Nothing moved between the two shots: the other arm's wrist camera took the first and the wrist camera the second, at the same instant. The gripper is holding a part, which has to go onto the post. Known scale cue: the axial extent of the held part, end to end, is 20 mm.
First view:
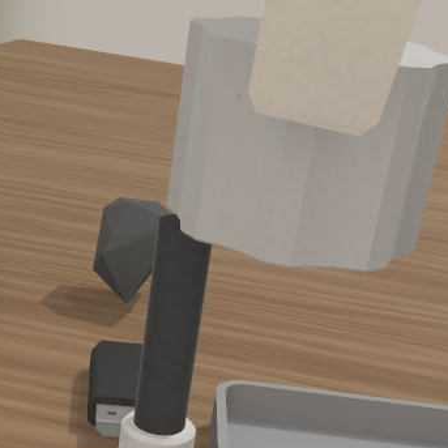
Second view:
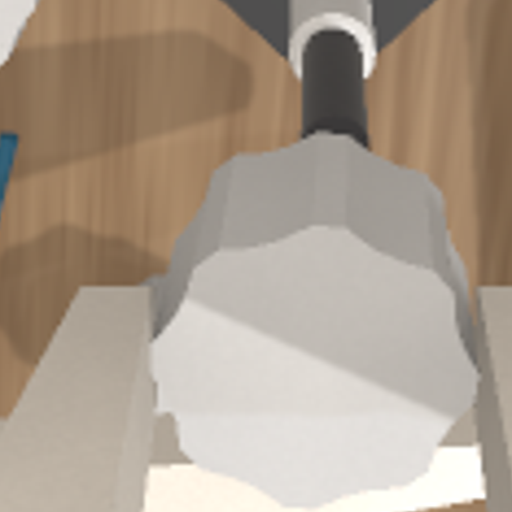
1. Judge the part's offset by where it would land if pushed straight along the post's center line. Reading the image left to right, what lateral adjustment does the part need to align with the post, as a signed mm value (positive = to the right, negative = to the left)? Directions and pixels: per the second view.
+1.6 mm

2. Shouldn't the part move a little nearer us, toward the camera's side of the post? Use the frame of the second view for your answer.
Yes
